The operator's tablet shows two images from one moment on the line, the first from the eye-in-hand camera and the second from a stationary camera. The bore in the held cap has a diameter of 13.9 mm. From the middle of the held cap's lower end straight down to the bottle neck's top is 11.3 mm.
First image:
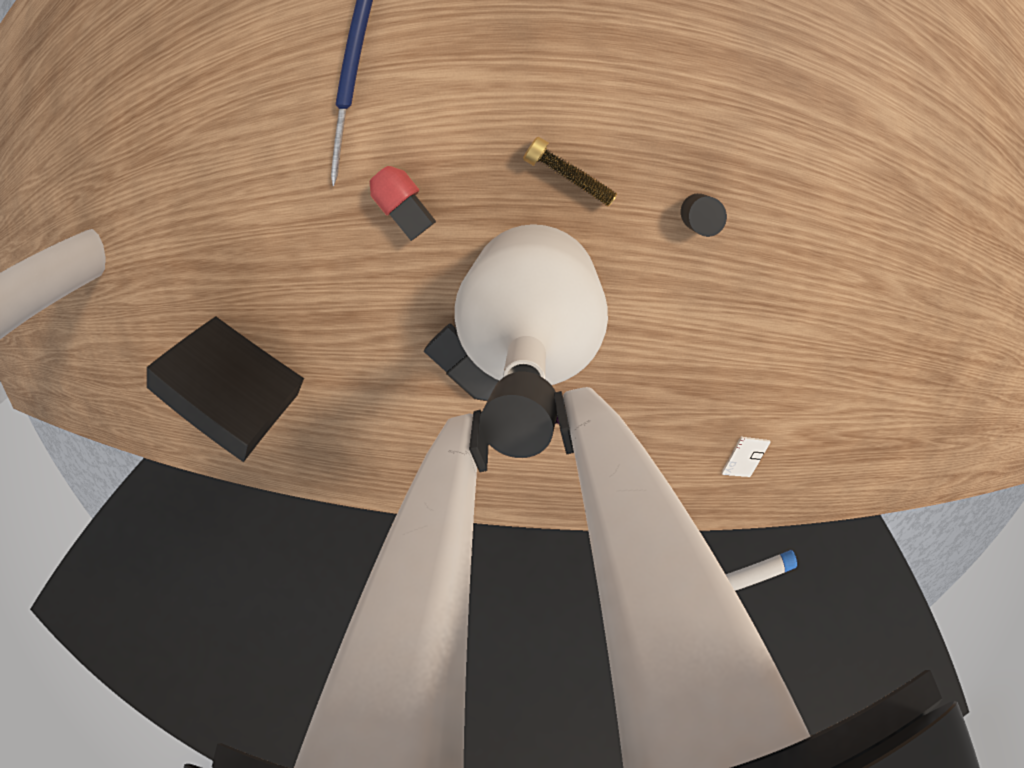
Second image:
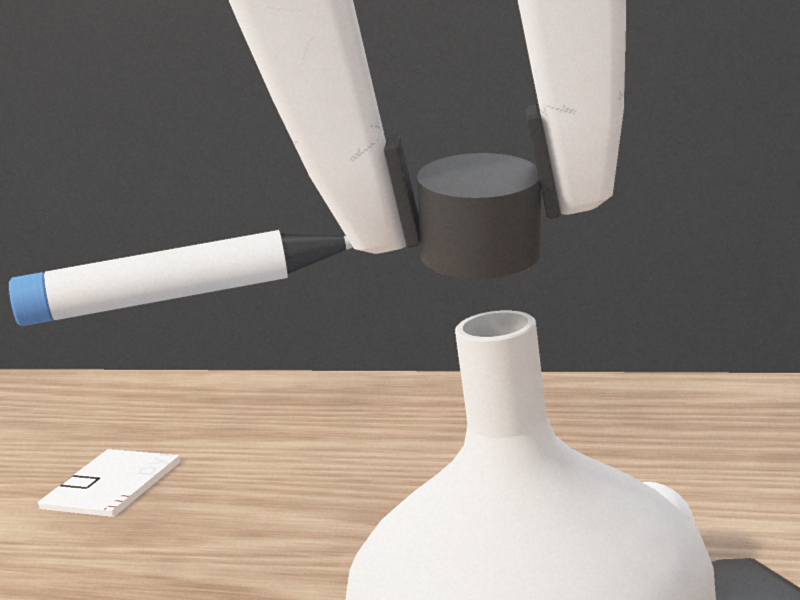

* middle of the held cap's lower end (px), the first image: (525, 401)
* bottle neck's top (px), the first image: (523, 379)
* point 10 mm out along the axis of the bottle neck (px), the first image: (521, 398)
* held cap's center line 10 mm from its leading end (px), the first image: (518, 421)
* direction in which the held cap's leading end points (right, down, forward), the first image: [0.21, -0.45, 0.87]
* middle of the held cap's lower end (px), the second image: (480, 254)
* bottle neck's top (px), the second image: (495, 324)
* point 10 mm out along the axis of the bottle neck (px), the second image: (487, 263)
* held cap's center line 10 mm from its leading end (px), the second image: (479, 193)
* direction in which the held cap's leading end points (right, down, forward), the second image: [0.04, 0.90, 0.44]
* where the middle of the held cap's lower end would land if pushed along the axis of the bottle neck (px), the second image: (489, 323)
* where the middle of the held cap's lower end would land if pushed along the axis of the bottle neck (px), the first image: (527, 380)
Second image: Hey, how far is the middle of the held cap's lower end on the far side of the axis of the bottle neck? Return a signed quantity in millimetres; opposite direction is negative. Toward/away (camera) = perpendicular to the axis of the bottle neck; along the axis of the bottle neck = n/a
0.6
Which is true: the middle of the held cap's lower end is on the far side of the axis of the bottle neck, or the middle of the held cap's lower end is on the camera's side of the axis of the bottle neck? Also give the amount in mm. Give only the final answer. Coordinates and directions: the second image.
far side, 0.6 mm
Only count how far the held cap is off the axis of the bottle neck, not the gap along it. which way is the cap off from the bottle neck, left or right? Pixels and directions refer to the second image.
left
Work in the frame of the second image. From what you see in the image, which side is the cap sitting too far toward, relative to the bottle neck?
The left
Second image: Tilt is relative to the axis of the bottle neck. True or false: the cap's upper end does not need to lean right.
true
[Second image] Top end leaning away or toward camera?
toward
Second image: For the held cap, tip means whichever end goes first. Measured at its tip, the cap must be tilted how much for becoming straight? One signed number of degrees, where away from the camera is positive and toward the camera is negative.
-6°
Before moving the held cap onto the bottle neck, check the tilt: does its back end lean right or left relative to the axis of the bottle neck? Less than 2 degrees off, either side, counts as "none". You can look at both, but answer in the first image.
left
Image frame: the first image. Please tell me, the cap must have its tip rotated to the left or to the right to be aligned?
To the left.
